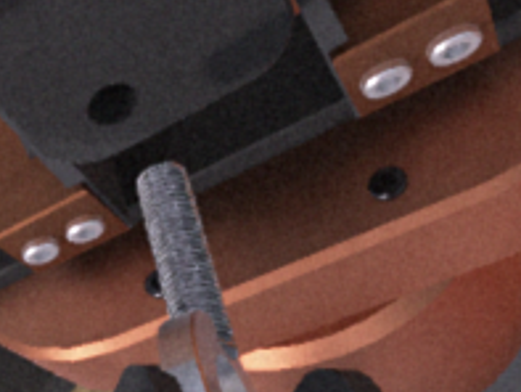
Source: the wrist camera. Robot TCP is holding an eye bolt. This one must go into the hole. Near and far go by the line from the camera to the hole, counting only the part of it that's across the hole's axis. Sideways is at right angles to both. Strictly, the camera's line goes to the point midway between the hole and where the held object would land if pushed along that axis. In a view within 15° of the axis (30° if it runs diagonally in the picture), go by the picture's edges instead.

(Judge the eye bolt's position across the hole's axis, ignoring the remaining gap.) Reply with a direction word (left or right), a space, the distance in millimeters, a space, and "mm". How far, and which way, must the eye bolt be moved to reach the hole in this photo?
left 3.5 mm
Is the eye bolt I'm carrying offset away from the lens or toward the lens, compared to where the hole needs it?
It's offset away from the lens.
